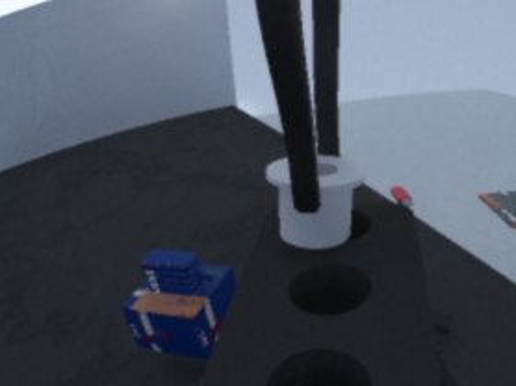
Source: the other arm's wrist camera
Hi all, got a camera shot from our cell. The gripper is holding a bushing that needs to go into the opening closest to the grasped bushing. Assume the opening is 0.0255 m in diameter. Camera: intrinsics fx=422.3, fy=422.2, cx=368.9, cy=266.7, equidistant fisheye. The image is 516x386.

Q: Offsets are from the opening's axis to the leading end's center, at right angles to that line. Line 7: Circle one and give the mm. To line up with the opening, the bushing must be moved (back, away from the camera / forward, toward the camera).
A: Back, away from the camera, 8 mm
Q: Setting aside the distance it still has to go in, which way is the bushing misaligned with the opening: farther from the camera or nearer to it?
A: Nearer
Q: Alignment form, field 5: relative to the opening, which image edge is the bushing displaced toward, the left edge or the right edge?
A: Left edge
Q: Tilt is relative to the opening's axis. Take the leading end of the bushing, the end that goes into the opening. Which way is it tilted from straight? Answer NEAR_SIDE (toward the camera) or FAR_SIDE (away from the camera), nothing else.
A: NEAR_SIDE
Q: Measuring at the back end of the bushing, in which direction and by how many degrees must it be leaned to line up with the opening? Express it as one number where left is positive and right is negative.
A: +6°
